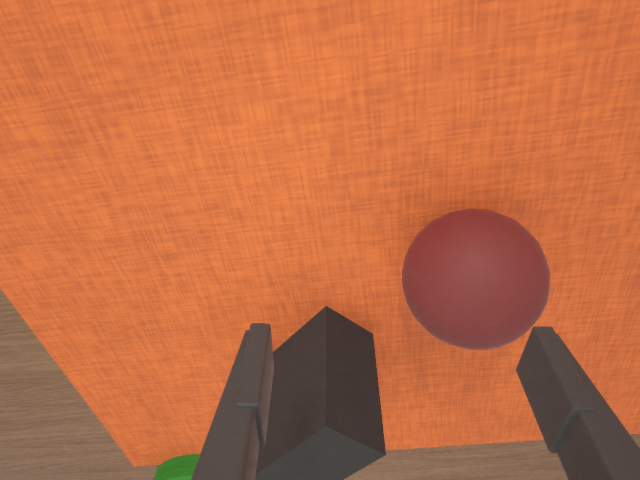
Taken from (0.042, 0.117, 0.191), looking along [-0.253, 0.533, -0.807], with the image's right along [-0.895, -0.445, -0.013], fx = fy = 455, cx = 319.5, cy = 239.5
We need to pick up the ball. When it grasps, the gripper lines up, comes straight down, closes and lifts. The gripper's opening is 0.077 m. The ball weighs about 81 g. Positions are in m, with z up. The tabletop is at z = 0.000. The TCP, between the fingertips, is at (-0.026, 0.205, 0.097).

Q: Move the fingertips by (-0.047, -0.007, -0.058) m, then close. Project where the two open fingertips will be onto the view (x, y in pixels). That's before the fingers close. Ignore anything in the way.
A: (392, 263) and (572, 265)

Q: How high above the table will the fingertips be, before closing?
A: 0.038 m

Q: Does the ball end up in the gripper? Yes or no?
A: Yes

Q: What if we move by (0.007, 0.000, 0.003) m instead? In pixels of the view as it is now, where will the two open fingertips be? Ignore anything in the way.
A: (250, 346) and (508, 349)

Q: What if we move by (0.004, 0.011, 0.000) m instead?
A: (246, 361) and (488, 364)

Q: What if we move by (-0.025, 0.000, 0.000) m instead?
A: (343, 369) and (583, 372)

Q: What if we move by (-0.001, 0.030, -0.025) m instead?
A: (251, 343) and (450, 345)

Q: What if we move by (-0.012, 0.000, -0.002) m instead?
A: (306, 351) and (549, 354)
